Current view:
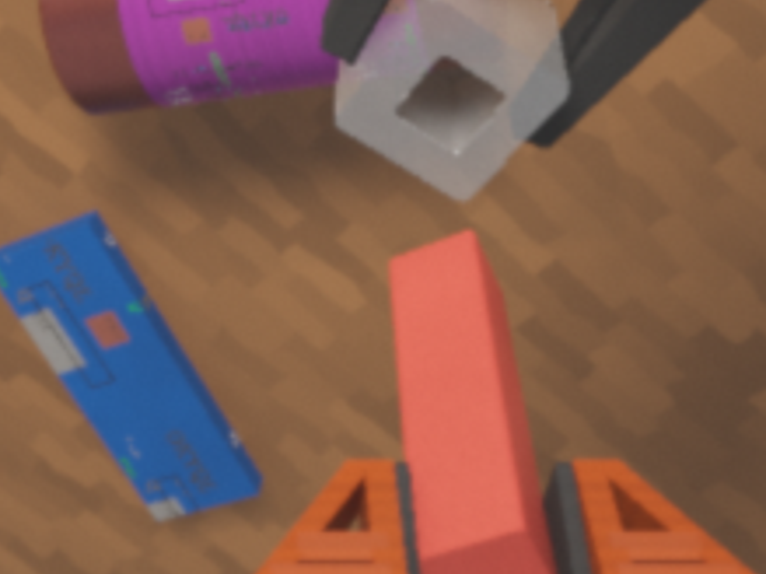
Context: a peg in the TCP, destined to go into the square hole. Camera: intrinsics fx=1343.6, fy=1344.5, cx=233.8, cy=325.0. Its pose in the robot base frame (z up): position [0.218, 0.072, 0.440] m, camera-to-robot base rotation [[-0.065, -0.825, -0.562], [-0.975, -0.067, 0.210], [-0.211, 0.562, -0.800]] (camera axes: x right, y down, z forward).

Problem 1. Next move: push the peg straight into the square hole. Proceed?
Not yet. Tilt the peg's rear end 3° to the left, pivoting on its tip. Turn it 31° anticlockwise, as seen from its rear end. Move the peg 1.4 mm to the right and 2.8 mm nearer to the camera. Then guide it straight in.

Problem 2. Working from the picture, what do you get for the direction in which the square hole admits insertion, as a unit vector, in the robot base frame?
[0.09, 0.11, -0.99]

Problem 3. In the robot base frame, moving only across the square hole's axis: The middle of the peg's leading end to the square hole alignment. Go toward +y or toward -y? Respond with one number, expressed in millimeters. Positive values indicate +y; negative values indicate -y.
-1.2

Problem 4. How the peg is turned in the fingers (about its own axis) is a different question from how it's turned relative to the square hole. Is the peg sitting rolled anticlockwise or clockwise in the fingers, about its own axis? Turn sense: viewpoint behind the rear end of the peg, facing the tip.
Anticlockwise

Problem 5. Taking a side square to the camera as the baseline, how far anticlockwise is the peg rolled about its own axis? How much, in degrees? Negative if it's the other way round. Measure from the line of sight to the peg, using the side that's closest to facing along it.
15

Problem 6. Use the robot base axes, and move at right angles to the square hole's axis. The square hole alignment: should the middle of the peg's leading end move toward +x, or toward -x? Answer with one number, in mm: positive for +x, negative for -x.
2.8
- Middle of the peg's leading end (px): (446, 279)
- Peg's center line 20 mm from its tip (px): (461, 390)
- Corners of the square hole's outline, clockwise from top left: (443, 53), (509, 97), (456, 154), (392, 113)
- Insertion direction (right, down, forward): [0.10, -0.64, 0.76]

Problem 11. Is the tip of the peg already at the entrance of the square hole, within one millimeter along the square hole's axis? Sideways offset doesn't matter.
No
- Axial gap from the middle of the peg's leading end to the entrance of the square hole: 34.8 mm
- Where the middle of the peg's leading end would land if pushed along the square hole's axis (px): (440, 123)
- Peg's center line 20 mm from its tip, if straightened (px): (450, 394)
